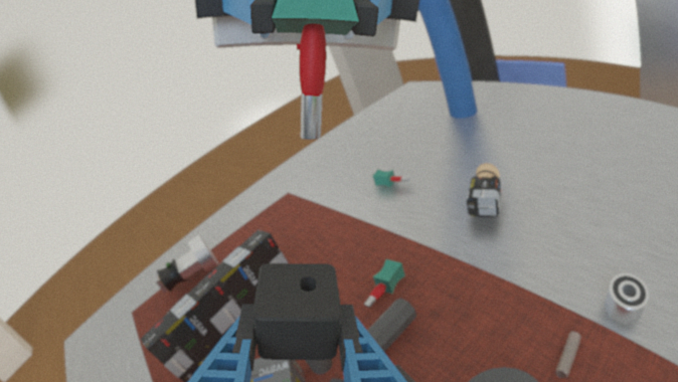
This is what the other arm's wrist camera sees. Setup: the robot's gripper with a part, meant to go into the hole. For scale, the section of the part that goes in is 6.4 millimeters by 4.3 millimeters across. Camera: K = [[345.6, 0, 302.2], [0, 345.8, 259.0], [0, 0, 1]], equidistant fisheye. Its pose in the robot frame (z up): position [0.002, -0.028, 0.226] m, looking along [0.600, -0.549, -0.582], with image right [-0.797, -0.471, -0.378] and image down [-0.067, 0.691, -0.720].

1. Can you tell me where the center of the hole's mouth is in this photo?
(308, 283)
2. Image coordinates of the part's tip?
(310, 137)
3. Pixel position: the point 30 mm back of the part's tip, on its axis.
(314, 8)
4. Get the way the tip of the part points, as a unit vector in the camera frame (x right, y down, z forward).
[-0.02, 0.89, 0.45]
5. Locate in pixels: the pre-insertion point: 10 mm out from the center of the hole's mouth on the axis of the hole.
(308, 253)
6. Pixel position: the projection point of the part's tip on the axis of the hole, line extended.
(311, 139)
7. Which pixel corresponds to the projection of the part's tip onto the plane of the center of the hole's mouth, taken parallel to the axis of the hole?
(307, 280)
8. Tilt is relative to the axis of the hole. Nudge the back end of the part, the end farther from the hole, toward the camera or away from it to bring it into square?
Toward the camera
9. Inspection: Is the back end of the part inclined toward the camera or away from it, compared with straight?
The back end is inclined 7.7° away from the camera.
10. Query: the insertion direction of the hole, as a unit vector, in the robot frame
[0.29, 0.26, -0.92]
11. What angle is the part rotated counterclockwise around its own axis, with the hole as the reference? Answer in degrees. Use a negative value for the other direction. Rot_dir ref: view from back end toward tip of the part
0.0
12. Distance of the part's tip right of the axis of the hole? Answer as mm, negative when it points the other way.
-0.2
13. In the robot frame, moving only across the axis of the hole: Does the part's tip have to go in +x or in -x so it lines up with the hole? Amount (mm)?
-x, 0.8 mm
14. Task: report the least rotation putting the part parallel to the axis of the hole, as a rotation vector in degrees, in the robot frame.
[-7, -3, -3]
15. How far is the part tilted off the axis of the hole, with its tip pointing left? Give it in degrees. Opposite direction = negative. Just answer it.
0.6
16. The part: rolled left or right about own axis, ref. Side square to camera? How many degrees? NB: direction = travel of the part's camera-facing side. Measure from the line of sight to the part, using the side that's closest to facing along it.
Right, 2.2°
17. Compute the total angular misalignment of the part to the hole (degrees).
7.7°
